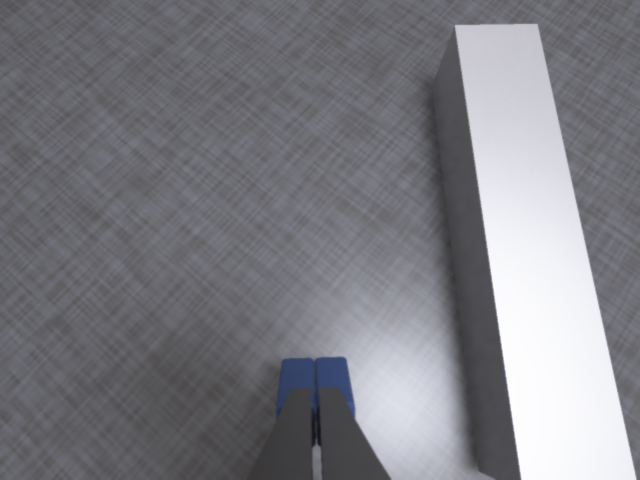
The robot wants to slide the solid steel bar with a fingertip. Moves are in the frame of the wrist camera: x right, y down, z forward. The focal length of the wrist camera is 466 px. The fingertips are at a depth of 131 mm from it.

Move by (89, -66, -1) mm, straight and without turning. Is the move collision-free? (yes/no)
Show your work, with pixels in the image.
Path of the gripper's tip: (314, 375) to (631, 139)
Height above the table: 17 mm to 40 mm
After 49 mm, a finger hits the solid steel bar at (496, 292).
Answer: no
